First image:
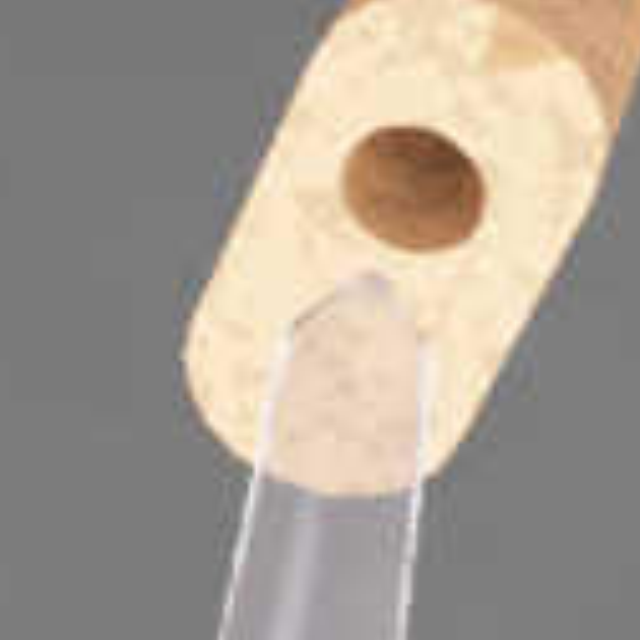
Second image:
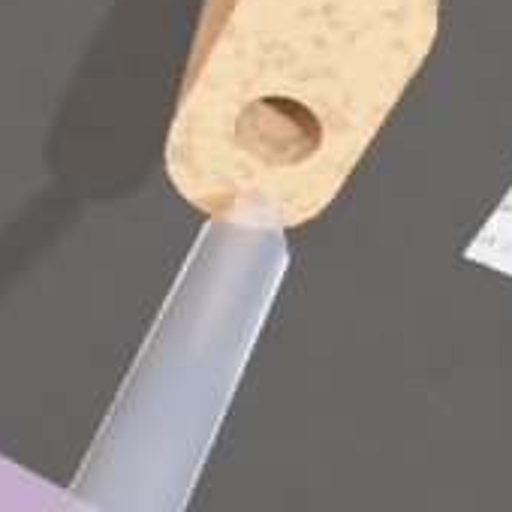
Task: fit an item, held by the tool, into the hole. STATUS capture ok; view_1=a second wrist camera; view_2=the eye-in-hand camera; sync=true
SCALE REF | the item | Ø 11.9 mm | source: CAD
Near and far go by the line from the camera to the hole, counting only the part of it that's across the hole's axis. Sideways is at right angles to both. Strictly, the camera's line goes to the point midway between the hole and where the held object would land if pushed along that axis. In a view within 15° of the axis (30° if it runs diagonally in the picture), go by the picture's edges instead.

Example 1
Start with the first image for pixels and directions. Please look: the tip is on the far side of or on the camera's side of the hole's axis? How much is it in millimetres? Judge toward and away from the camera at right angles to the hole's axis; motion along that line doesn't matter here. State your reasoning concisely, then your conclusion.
The first image: tip at (368,284), hole at (413,190)
The second image: tip at (265,203), hole at (278,131)
Let g be the gap along the axis, d the offset away from the first image's camera, and s the offset to the right in the first image
s ≈ 0.2 mm
In the first image it looks 8.5 mm out along the axis: 0.52 g + 0.86 d = 8.5
In the second image it looks 10.1 mm out along the axis: 0.6 g - 0.76 d - 0.23 s = 10.1
Solving: g = 16.7 mm, d = -0.2 mm
Answer: 0.2 mm to the camera's side

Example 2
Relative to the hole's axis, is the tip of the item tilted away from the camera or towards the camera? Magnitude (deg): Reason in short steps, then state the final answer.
If it were straight, the item would be seen about 34° from end-on
It's seen about 35° from end-on
Its tail end leans 35 - 34 = 1° away from the camera, so its tip points towards the camera
Answer: 1 degree towards

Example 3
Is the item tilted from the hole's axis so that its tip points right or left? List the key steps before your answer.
Tip at (368,284)
30 mm back along its center line: (331,522)
If it were straight, that would be at (263,495)
The difference has a component of 72.9 px right
At about 14.39 px/mm, that's 72.9 / 14.39 = 5.1 mm
Its tail end leans asin(5.1 / 30) = 10° that way, so its tip points left
Answer: left
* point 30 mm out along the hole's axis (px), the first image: (322,371)
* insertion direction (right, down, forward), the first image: [0.04, -0.54, 0.84]
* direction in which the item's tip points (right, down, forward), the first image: [-0.10, -0.60, 0.79]
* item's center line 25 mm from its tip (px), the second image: (212,317)
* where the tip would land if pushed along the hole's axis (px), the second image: (277,131)
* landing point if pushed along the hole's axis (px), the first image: (416,190)
